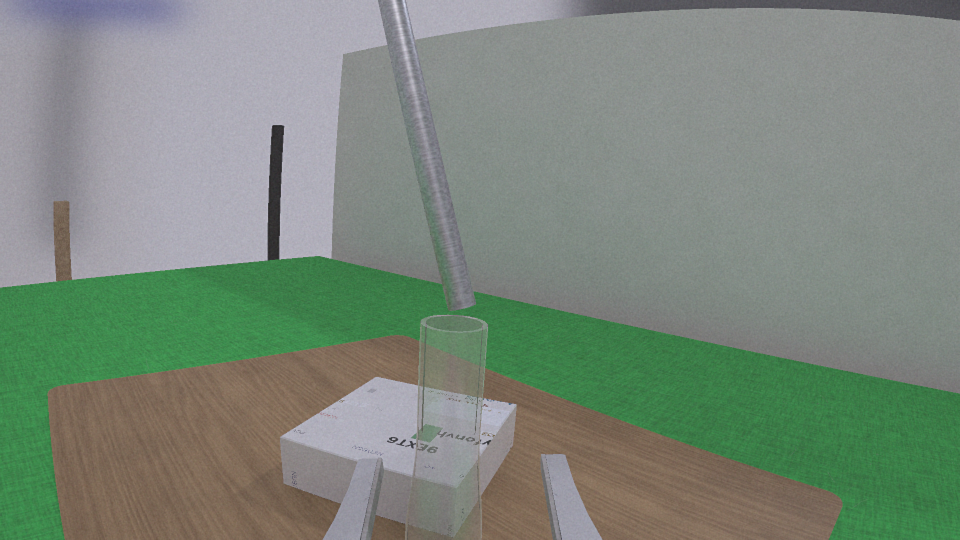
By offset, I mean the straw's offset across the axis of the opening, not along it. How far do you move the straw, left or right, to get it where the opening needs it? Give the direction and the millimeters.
1.8 mm left
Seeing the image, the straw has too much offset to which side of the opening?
The right
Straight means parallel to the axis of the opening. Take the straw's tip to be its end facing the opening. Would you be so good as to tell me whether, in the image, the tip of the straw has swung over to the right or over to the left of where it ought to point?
It has swung 17° over to the right.
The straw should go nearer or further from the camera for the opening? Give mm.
Nearer, 9.6 mm.
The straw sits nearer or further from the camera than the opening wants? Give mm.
Further, 9.6 mm.
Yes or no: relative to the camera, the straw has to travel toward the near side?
Yes
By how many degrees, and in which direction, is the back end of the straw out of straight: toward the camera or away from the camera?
5°, away from the camera
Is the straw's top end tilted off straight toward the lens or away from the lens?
Away from the lens, 5 degrees.
